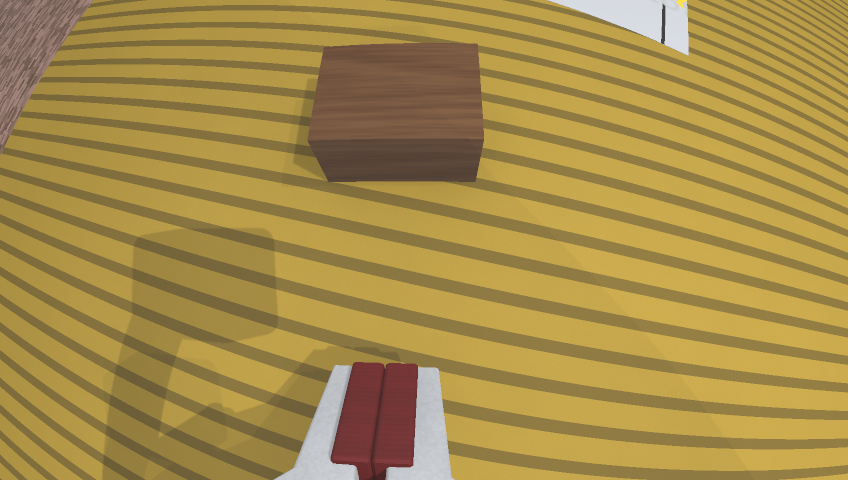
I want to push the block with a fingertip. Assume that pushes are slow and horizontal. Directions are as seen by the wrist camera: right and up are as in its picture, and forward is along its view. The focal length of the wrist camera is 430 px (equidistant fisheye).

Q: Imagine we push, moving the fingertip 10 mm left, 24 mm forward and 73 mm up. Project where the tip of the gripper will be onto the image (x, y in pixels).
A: [357, 94]

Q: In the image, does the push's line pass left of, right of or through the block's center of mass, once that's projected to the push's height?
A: Left of it

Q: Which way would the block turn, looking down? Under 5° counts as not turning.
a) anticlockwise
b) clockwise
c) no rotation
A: b

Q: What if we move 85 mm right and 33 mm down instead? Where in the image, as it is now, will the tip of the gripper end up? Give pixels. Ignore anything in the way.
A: [700, 477]

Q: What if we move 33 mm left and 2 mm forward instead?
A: [248, 379]

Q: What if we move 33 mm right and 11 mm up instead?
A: [539, 340]

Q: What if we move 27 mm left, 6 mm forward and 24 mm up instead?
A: [273, 278]
